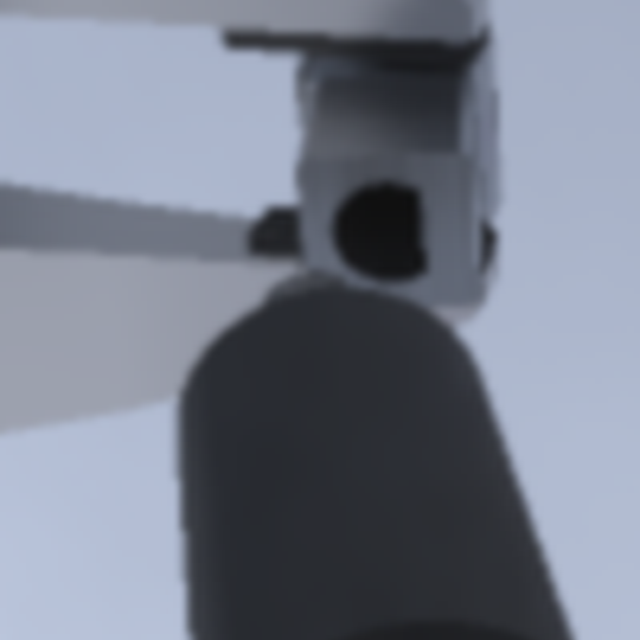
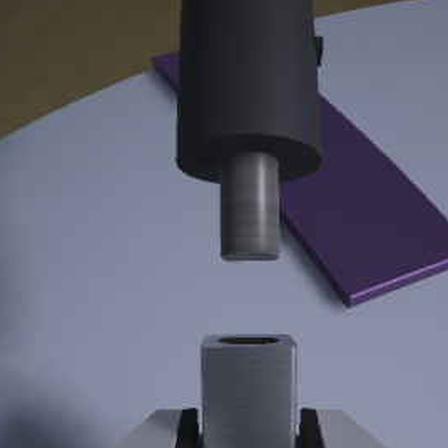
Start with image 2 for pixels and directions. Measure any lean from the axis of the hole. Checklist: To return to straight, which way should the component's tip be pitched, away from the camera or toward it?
The tip should be pitched 11° away from the camera.
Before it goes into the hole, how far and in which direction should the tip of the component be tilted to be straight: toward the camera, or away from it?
11° away from the camera
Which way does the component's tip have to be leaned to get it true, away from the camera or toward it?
Away
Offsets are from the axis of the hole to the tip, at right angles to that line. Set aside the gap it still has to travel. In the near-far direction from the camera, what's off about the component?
It's too near the camera.
